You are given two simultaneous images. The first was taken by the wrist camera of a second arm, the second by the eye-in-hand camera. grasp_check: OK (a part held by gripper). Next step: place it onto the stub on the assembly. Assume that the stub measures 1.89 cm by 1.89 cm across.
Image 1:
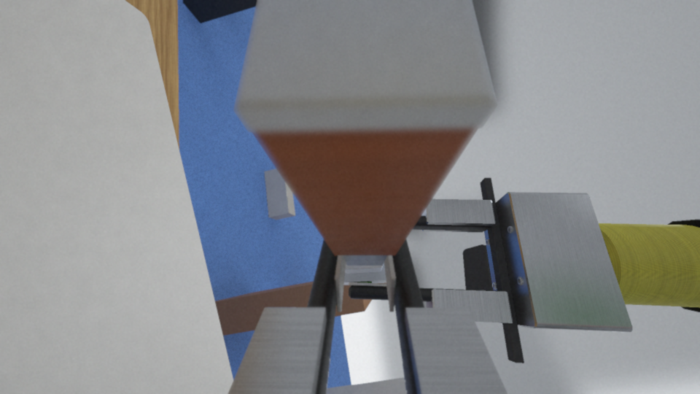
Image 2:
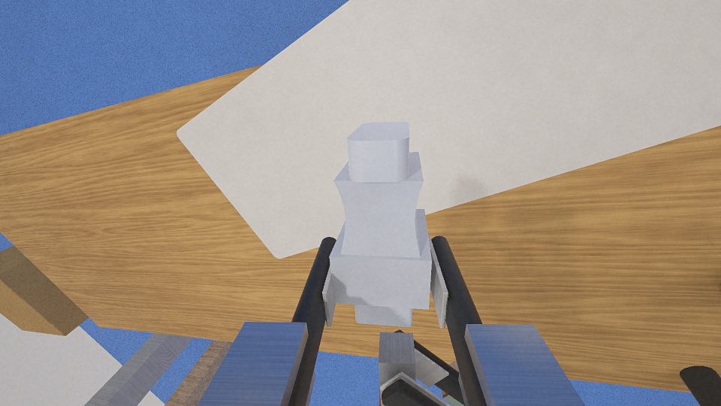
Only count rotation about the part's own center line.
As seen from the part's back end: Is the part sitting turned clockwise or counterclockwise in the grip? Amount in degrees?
clockwise, 5°

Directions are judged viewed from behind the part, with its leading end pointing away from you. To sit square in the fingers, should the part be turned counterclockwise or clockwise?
counterclockwise

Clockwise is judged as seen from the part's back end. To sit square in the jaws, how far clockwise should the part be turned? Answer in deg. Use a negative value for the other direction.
-5
